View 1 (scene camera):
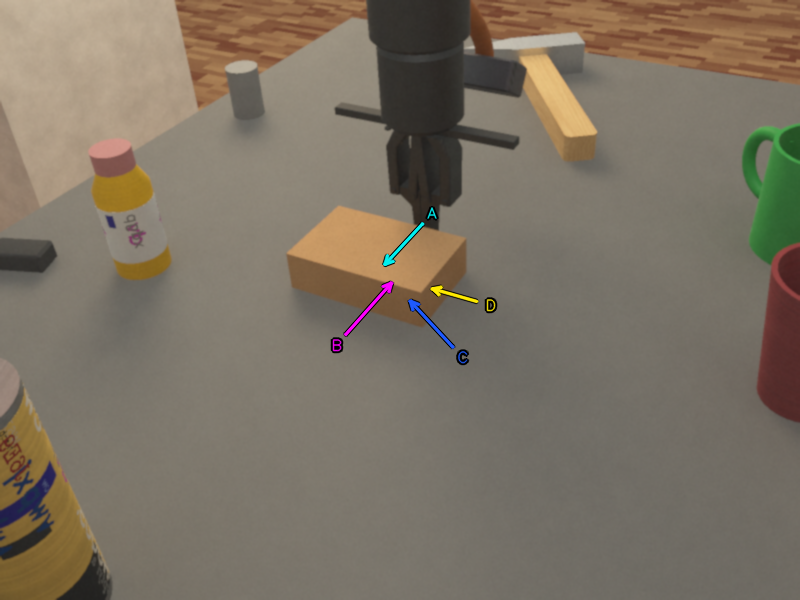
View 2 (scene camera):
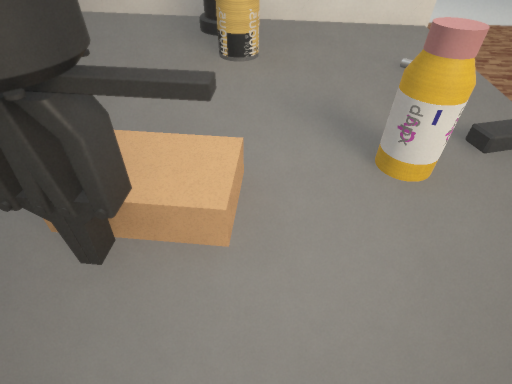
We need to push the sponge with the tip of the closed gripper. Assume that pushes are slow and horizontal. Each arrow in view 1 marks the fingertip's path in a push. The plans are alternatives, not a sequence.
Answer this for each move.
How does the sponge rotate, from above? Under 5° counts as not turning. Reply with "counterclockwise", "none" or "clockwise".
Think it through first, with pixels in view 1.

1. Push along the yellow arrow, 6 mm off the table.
Center of mass: (378, 263)
Path: (476, 301) to (432, 288)
The line of the push goes through the center of mass.
That leaves almost no lever to turn it.
Answer: none

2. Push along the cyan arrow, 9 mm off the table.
Center of mass: (378, 263)
Path: (422, 223) to (385, 264)
Looking along the push, its line passes 1 mm left of the center of mass.
That leaves almost no lever to turn it.
Answer: none
